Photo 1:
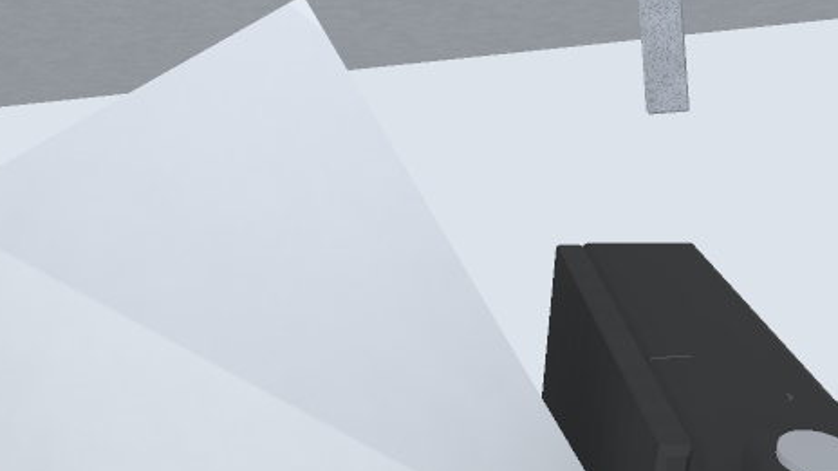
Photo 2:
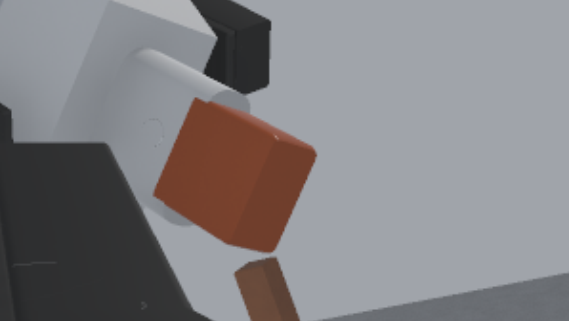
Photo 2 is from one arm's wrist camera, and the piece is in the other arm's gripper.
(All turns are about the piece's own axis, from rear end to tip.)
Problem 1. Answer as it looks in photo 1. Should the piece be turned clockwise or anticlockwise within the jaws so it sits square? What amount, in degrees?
clockwise, 31°
